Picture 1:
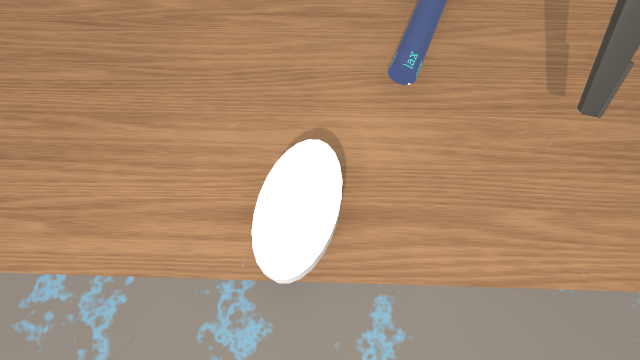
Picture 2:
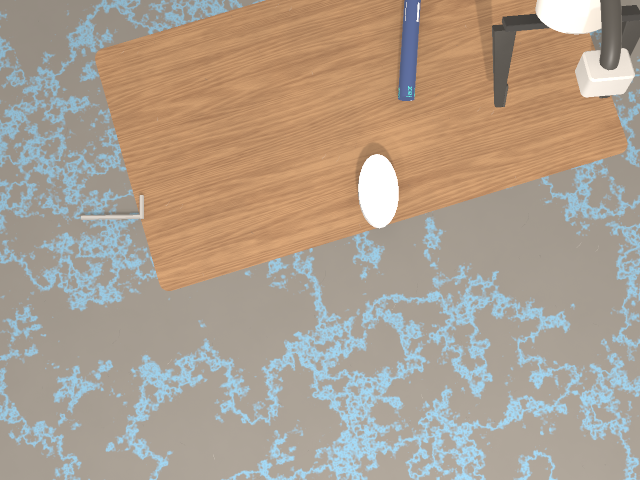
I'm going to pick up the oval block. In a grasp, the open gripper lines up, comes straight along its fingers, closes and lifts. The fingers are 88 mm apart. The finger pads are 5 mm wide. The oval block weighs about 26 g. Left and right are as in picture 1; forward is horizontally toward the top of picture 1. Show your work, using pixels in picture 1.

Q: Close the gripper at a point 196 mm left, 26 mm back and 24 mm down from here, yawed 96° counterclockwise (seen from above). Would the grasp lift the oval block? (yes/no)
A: Open fingertips: (240, 310) and (275, 131)
Their height above the table: 7 mm
Way in: clear.
The fingers overlap it by 5 mm from their tips.
They meet a corner or a slope.
That's too steep for friction to hold.
Answer: no
